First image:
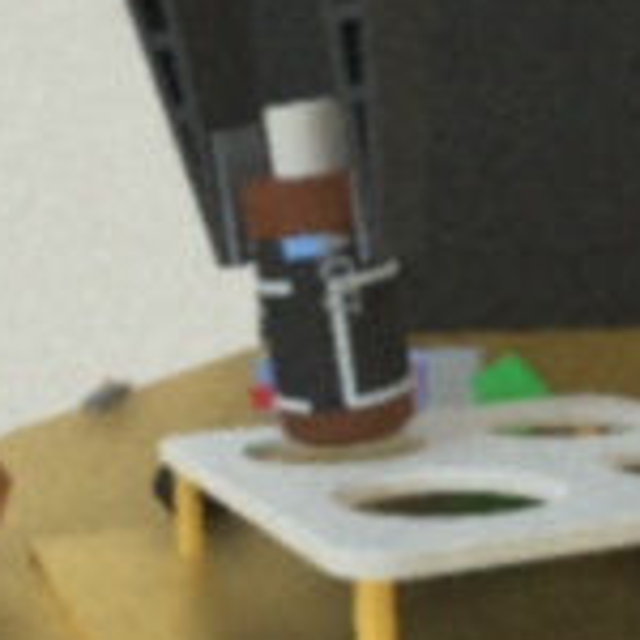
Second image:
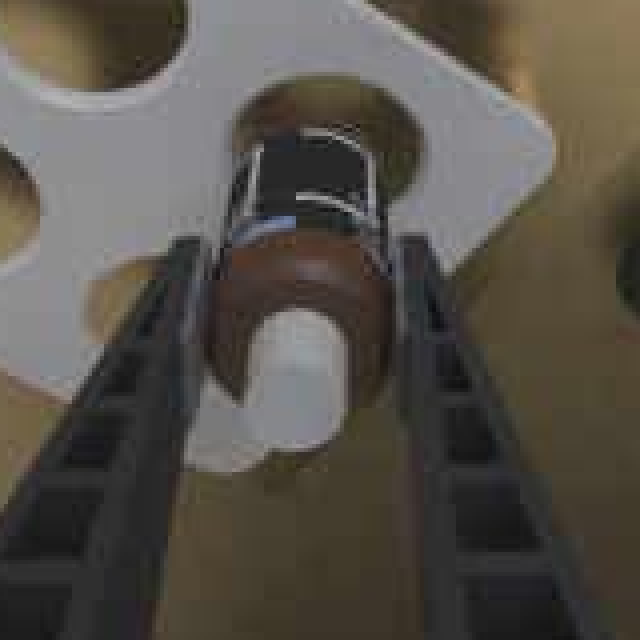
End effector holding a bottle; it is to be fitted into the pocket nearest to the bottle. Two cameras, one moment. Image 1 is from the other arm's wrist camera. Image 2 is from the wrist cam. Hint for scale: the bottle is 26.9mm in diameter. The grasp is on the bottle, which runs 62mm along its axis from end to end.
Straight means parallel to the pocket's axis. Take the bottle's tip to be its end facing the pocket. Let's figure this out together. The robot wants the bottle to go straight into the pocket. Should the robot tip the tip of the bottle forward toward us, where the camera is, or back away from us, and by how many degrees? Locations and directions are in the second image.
Forward toward us, 10 degrees.
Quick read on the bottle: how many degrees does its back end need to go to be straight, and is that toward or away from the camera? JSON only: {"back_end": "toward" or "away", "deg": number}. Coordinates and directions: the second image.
{"back_end": "away", "deg": 10}
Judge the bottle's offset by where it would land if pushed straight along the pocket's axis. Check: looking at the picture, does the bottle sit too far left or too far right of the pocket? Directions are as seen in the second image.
Too far left
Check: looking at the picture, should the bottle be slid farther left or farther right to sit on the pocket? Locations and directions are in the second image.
Farther right
